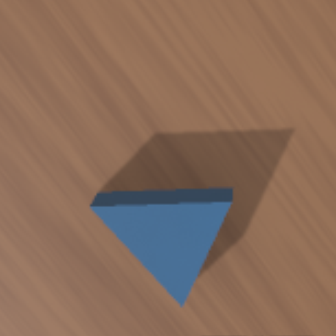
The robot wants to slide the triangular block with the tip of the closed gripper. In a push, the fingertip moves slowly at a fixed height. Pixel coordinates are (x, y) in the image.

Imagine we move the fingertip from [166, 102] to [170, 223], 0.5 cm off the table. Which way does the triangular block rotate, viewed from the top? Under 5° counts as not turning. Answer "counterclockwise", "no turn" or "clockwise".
no turn
